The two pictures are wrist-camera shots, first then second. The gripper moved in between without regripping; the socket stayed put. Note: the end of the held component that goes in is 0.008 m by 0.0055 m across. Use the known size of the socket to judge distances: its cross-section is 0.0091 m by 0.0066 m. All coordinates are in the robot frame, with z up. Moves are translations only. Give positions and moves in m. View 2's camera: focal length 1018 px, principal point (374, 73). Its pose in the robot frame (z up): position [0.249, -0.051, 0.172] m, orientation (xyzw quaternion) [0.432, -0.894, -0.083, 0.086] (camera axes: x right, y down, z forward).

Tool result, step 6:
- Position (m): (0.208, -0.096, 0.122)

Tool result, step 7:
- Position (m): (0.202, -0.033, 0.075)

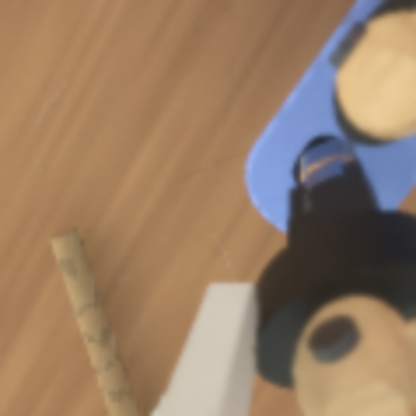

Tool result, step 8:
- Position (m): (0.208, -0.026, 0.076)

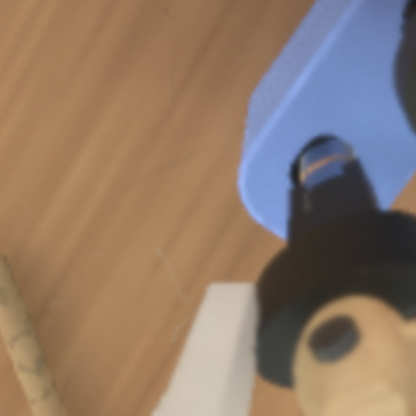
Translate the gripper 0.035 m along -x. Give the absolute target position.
(0.173, -0.026, 0.076)
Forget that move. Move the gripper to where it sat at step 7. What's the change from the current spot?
(-0.006, -0.007, -0.001)
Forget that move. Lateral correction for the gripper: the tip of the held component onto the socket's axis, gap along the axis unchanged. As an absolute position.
(0.208, -0.024, 0.076)
